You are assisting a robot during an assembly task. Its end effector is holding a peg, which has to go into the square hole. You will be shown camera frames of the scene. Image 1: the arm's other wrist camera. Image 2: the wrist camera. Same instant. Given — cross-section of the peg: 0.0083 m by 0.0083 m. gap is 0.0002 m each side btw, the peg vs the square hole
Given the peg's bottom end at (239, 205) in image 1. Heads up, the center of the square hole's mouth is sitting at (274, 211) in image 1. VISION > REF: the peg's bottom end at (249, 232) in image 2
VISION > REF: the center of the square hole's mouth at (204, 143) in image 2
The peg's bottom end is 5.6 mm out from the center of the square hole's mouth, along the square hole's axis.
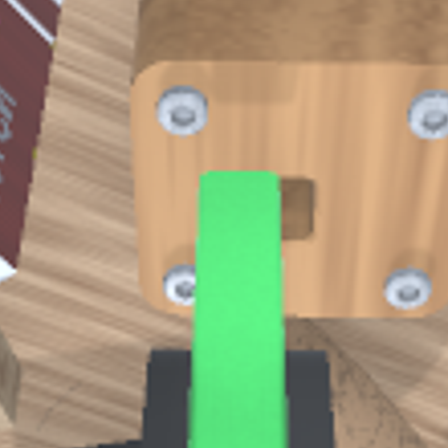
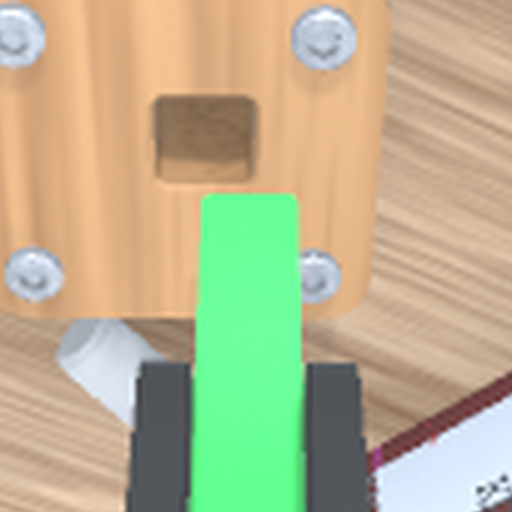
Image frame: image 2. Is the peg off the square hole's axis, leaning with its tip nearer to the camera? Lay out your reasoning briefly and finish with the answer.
If it were straight, the peg would be seen about 34° from end-on
It's seen about 38° from end-on
Its back end leans 38 - 34 = 4° further from the camera, so its tip points nearer to the camera
Answer: Yes

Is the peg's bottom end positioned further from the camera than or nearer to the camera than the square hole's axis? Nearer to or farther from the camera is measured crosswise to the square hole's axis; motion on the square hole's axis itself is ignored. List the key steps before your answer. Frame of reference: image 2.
Image 2: tip at (249, 232), square hole at (204, 143)
Image 1: tip at (239, 205), square hole at (274, 211)
Let g be the gap along the axis, d the offset away from image 2's camera, and s the offset to the right in image 2
s ≈ 4.0 mm
In image 2 it looks 7.5 mm out along the axis: 0.51 g + 0.86 d - 0.02 s = 7.5
In image 1 it looks -0.7 mm out along the axis: 0.64 g - 0.76 d - 0.04 s = -0.7
Solving: g = 5.6 mm, d = 5.5 mm
Answer: Further

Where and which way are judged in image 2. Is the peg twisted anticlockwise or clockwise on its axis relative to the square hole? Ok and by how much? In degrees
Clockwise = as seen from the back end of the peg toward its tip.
1° anticlockwise

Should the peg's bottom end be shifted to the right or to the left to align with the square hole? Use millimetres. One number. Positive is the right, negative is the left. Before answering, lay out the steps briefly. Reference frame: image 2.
Tip at (249, 232), square hole at (204, 143)
Gap along the axis ≈ 5.6 mm
Pushed straight in, it lands at (249, 197)
Its miss has a component of 45.2 px to the right
Scale that way ≈ 11.35 px/mm
Offset = 45.2 / 11.35 = 4.0 mm
Answer: -4.0

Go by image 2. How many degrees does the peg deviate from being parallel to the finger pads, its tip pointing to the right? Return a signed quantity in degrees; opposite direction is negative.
0
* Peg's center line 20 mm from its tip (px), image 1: (238, 332)
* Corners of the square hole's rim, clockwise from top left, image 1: (235, 179), (317, 180), (312, 242), (234, 241)
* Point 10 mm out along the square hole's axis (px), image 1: (275, 273)
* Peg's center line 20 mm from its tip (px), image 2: (248, 388)
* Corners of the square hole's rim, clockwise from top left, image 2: (153, 98), (255, 99), (253, 186), (155, 186)
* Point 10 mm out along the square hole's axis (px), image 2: (202, 206)
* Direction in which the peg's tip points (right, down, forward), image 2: [0.01, -0.72, 0.69]
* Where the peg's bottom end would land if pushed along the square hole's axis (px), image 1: (239, 171)

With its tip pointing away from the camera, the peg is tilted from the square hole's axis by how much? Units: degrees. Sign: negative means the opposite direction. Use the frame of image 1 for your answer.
4

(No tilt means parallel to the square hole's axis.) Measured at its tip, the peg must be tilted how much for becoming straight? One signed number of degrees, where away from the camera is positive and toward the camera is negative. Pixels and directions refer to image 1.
-4°
